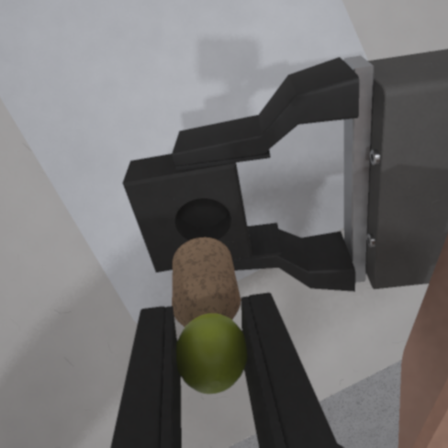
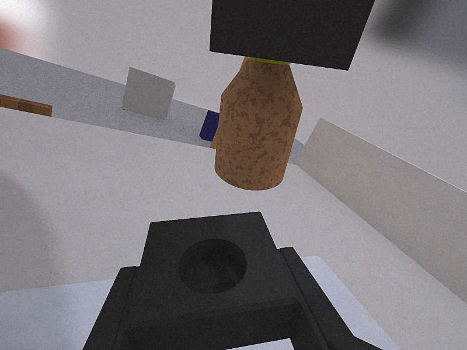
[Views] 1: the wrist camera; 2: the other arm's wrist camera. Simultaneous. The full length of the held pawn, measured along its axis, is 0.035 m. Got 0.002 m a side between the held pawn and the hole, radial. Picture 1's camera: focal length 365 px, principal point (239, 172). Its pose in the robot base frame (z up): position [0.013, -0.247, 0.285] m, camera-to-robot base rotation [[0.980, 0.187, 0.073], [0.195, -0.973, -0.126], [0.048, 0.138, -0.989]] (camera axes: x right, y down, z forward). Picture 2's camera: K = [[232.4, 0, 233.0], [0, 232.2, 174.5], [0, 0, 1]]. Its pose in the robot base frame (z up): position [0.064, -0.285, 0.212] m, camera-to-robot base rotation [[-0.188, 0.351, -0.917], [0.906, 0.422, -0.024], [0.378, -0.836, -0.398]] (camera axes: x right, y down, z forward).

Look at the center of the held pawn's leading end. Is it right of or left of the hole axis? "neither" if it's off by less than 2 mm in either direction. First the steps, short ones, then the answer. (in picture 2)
Leading end at (248, 171), hole at (212, 262)
Gap along the axis ≈ 28.9 mm
Pushed straight in, it lands at (245, 262)
Its miss has a component of 32.6 px right
Scale that way ≈ 3.55 px/mm
Offset = 32.6 / 3.55 = 9.2 mm
So: right
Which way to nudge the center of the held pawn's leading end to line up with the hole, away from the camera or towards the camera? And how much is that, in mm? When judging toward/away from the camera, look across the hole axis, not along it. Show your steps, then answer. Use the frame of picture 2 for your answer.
Picture 2: leading end at (248, 171), hole at (212, 262)
Picture 1: leading end at (202, 261), hole at (203, 221)
Let g be the gap along the axis, d the offset away from picture 2's camera, and s the offset to the right in picture 2
s ≈ 9.2 mm
In picture 2 it looks 18.3 mm out along the axis: 0.67 g + 0.74 d - 0.07 s = 18.3
In picture 1 it looks -0.3 mm across the axis (right is positive): -1.0 d - 0.06 s = -0.3
Solving: g = 28.6 mm, d = -0.3 mm
So: away, 0.3 mm
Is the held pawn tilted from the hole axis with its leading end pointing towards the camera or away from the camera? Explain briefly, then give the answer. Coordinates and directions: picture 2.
If it were straight, the held pawn would be seen about 63° from end-on
It's seen about 60° from end-on
Its rear end leans 63 - 60 = 3° towards the camera, so its leading end points away from the camera
So: away
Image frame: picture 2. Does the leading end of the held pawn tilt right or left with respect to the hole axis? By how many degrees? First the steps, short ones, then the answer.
Leading end at (248, 171)
20 mm back along its center line: (266, 76)
If it were straight, that would be at (251, 74)
The difference has a component of 13.4 px right
At about 5.49 px/mm, that's 13.4 / 5.49 = 2.4 mm
Its rear end leans asin(2.4 / 20) = 7° that way, so its leading end points left
So: left, 7 degrees
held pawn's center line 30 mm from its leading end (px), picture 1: (212, 358)
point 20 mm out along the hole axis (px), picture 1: (203, 263)
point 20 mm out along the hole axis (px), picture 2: (209, 204)
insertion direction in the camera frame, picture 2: [0.00, 0.88, 0.47]
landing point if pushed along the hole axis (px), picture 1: (202, 199)
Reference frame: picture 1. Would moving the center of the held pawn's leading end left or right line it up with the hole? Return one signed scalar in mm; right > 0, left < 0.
0.3
